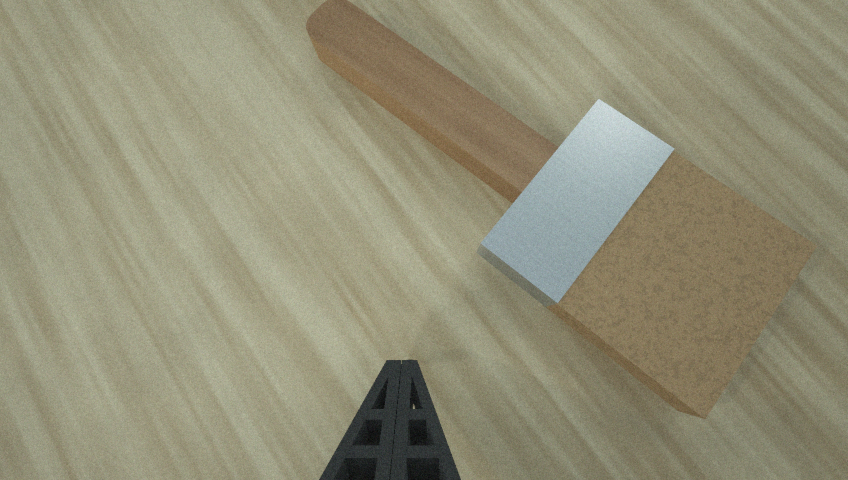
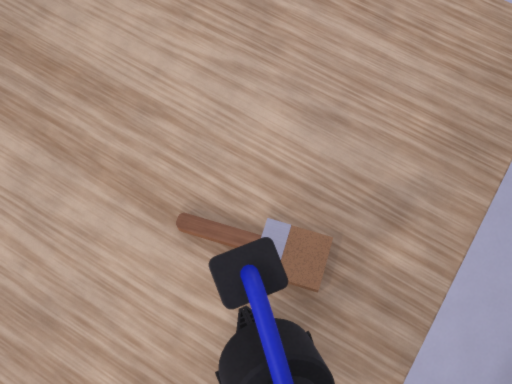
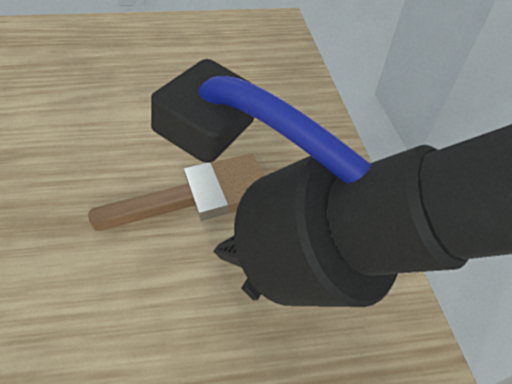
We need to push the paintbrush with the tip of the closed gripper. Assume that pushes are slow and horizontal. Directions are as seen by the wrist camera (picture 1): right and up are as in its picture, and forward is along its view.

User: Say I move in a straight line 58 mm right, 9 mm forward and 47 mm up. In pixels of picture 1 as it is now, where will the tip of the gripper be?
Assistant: (601, 203)

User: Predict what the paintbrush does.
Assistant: It slides, and turns counterclockwise by about 20° (seen from above).
